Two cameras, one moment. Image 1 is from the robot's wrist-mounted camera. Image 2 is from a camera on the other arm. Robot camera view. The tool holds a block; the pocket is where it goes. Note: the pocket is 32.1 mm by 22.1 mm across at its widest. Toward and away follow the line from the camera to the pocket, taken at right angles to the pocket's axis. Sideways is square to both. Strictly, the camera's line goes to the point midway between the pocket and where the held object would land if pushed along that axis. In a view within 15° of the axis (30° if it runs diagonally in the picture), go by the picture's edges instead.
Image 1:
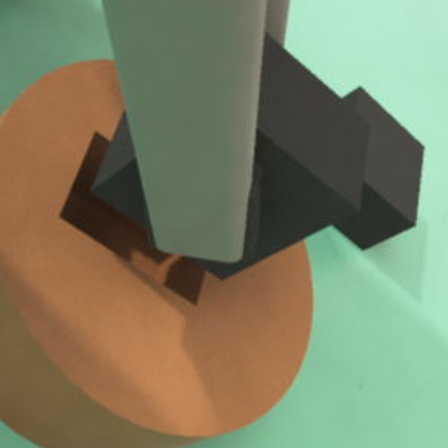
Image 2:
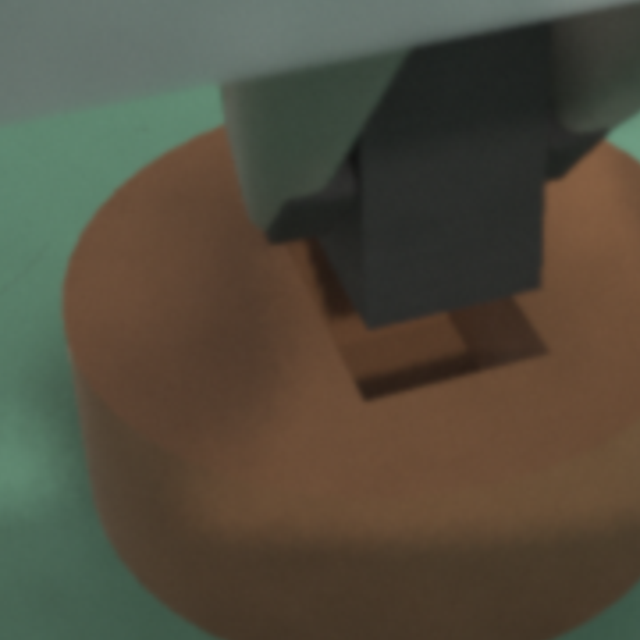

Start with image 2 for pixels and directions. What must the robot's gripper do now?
Shift the block 1 mm away from the camera. Then slide it straight in.
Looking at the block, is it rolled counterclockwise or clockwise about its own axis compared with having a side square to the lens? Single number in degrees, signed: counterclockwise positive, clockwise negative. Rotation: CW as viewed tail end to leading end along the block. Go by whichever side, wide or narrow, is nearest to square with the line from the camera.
19
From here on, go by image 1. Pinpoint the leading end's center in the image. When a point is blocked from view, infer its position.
(172, 196)
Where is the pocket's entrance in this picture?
(145, 218)
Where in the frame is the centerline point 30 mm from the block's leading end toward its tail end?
(284, 122)
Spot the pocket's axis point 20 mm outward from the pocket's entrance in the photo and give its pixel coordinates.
(212, 174)
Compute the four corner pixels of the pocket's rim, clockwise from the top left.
(95, 130), (219, 219), (196, 306), (58, 216)
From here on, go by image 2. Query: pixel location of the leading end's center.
(407, 232)
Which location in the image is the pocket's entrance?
(409, 291)
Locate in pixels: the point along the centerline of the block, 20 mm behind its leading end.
(405, 82)
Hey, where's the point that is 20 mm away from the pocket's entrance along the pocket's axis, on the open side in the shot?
(405, 149)
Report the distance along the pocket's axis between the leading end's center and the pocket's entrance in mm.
9 mm
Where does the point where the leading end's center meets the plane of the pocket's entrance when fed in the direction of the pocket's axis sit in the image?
(409, 295)
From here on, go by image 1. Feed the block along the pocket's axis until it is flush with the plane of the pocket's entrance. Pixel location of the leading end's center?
(143, 215)
